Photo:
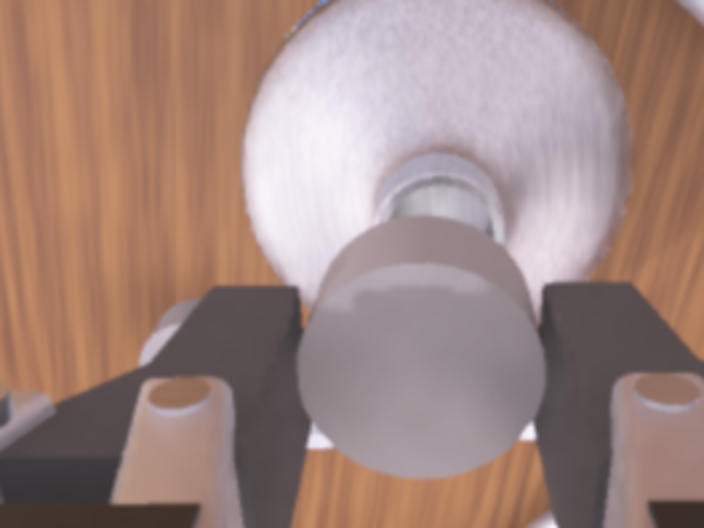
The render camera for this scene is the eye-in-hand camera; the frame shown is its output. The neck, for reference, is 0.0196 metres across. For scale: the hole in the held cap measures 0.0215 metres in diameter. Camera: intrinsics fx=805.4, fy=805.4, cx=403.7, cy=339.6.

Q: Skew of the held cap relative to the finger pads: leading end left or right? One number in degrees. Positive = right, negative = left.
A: 2

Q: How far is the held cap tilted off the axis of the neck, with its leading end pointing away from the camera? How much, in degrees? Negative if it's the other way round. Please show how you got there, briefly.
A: If it were straight, the held cap would be seen about 26° from end-on
It's seen about 26° from end-on
Its back end leans 26 - 26 = 0°
Answer: 0

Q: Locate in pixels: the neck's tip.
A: [439, 238]

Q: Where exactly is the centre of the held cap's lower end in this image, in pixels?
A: [423, 317]

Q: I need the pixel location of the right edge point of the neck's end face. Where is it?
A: [506, 235]

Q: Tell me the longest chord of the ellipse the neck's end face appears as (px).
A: 134

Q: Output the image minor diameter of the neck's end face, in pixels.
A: 125

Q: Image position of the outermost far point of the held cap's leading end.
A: [428, 408]

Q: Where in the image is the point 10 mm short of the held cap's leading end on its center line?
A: [421, 359]

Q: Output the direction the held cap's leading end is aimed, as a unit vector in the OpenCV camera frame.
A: [0.04, -0.47, 0.88]

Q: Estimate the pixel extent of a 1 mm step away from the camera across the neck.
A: 6.4

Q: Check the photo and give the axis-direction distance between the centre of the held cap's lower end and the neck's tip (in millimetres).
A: 26.6

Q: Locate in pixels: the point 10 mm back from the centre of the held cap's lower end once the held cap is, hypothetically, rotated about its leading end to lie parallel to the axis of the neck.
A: [424, 359]

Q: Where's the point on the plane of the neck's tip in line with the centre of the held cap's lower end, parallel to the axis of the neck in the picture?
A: [422, 236]
